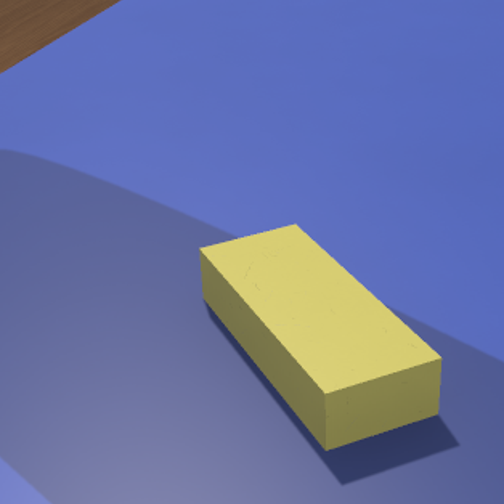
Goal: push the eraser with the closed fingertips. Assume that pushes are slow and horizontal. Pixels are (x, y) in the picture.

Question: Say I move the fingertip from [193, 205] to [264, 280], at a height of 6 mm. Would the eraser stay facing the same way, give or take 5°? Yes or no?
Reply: Yes
